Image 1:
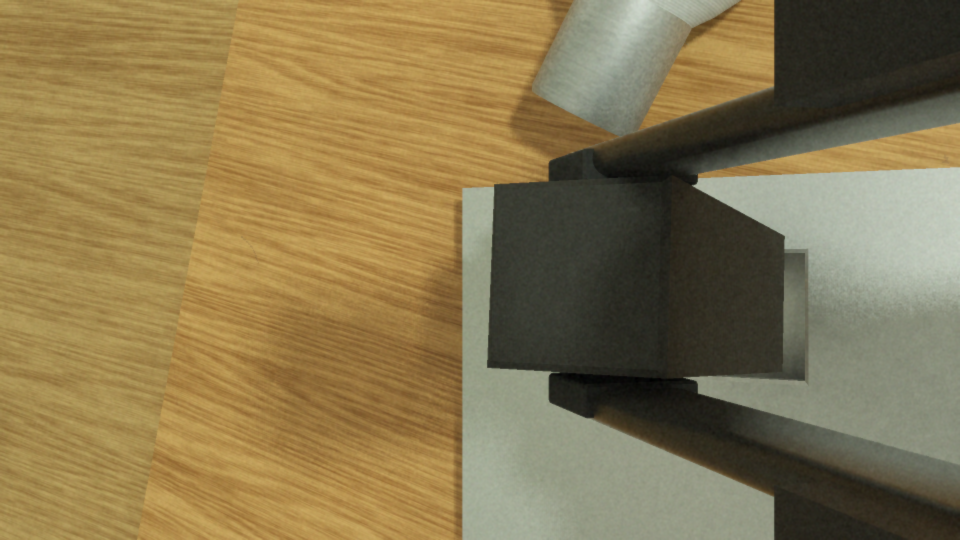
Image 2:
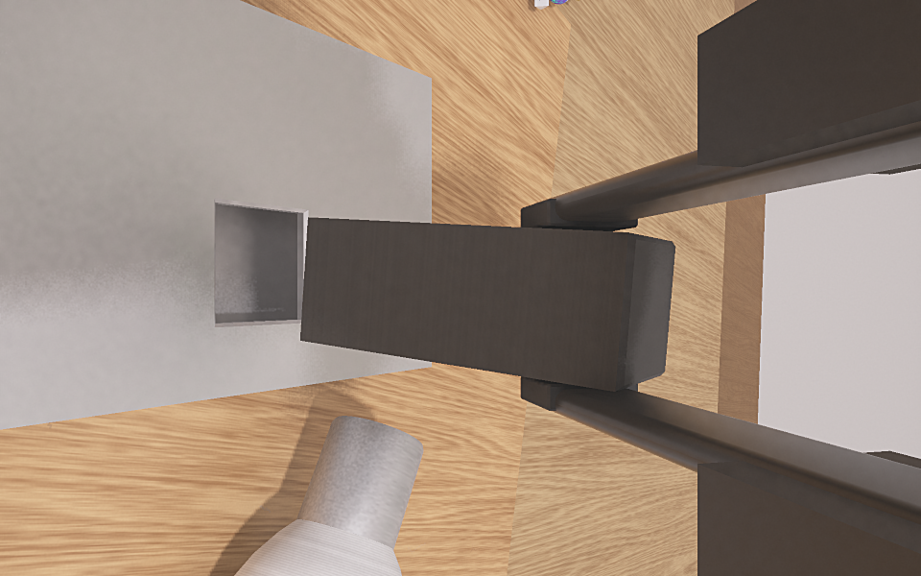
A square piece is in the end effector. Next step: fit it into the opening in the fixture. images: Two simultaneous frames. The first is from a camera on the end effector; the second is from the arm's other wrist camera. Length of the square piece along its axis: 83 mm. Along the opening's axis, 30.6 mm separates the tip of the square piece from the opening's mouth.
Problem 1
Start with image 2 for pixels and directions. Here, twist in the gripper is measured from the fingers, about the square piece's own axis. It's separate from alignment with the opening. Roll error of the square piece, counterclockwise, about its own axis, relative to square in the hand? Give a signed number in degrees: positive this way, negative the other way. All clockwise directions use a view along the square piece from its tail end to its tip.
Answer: 0.1

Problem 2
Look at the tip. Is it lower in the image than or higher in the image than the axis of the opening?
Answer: lower

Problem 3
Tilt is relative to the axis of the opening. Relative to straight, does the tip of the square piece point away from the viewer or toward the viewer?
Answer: toward

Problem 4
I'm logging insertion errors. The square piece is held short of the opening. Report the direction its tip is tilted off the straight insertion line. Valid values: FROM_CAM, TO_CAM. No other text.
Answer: TO_CAM

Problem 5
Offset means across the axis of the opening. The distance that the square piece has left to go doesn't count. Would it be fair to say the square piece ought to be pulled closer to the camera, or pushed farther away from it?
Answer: pushed

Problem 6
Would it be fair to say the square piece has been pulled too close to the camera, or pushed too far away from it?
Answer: pulled

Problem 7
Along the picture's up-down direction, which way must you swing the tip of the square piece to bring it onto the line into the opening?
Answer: Downward

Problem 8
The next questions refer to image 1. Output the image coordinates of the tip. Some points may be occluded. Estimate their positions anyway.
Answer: (717, 302)

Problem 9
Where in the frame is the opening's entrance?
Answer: (738, 315)

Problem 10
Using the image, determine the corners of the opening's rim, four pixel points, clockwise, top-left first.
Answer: (677, 253), (804, 252), (804, 381), (677, 374)

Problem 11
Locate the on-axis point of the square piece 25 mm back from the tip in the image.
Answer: (684, 296)

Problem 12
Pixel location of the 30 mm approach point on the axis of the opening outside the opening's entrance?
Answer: (712, 321)

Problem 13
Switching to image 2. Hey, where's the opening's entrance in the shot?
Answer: (264, 264)

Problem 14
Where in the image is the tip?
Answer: (340, 279)

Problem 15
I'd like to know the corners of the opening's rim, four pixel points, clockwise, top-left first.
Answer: (217, 202), (306, 212), (306, 319), (217, 323)

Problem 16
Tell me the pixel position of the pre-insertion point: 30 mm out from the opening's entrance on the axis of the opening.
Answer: (342, 262)

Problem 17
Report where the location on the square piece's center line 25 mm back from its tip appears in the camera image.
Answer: (419, 287)

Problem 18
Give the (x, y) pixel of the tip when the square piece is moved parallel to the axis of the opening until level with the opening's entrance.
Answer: (261, 280)

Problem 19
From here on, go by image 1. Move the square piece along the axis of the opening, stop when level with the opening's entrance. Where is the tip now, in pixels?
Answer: (744, 298)

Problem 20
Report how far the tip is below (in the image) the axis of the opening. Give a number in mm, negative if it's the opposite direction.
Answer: -4.5

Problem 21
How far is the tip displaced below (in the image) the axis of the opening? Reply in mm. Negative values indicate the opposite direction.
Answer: -4.5
